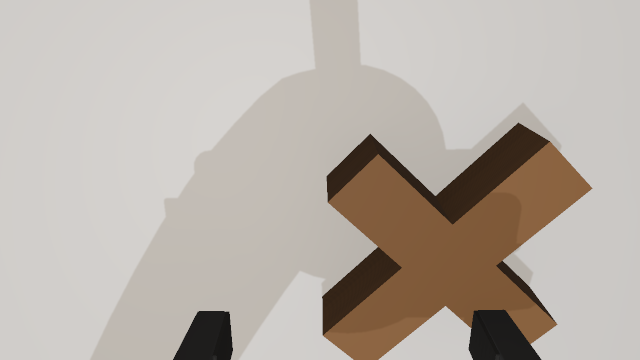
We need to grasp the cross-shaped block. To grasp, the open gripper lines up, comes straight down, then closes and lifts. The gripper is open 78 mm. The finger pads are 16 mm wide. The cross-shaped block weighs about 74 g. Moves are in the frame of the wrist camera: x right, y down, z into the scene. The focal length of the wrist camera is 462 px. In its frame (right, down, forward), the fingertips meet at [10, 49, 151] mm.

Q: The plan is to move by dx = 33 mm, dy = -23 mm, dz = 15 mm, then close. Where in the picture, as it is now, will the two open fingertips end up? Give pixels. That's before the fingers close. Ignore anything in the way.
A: [330, 252] and [548, 251]

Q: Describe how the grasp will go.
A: It's held firmly, and lifts cleanly.
